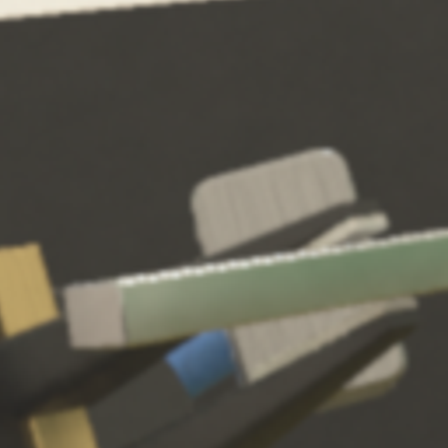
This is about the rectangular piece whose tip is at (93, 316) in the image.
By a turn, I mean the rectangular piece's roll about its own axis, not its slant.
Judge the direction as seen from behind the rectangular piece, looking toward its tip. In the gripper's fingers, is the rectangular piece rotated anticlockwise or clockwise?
Anticlockwise
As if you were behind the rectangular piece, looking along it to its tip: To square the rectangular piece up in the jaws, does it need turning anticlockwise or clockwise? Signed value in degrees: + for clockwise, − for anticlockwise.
17
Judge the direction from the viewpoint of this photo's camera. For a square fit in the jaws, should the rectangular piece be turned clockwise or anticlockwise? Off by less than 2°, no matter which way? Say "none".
Anticlockwise
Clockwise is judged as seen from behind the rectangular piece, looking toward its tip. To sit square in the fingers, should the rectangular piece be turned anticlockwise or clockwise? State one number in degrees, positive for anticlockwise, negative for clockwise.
-17
